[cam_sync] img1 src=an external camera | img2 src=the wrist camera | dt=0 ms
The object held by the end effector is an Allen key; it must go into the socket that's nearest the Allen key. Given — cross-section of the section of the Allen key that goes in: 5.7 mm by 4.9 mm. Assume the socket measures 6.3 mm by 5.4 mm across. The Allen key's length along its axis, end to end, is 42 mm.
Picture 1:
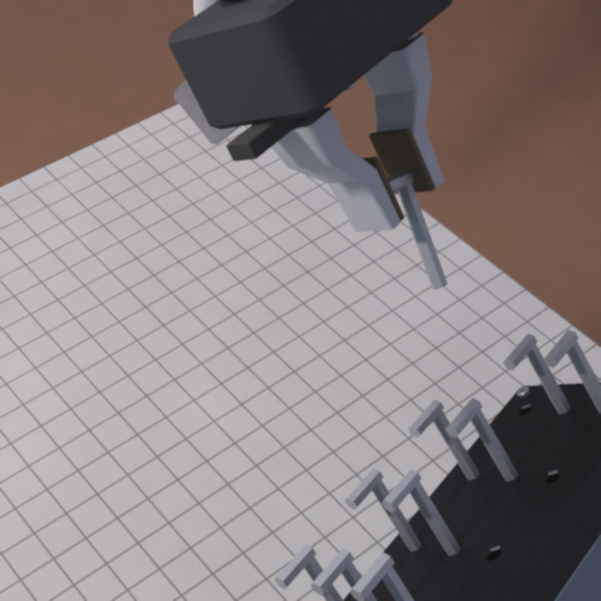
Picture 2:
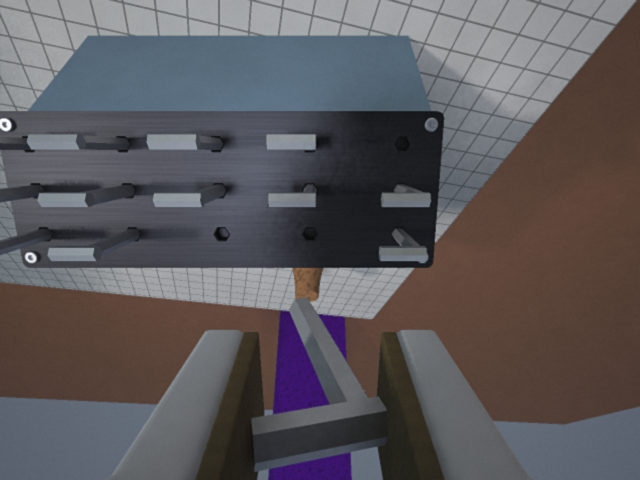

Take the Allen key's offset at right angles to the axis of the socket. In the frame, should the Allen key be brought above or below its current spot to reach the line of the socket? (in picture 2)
Below

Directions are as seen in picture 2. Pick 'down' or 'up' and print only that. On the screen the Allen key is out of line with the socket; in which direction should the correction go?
down

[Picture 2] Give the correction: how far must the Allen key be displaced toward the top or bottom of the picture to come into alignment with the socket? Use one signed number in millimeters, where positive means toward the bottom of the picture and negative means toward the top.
+1.8 mm

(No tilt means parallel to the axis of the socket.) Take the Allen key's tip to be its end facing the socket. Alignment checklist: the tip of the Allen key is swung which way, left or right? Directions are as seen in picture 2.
left

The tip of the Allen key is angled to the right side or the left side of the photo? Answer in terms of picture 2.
It is angled to the left side.

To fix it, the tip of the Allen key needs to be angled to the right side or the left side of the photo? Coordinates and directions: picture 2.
It needs to be angled to the right side.
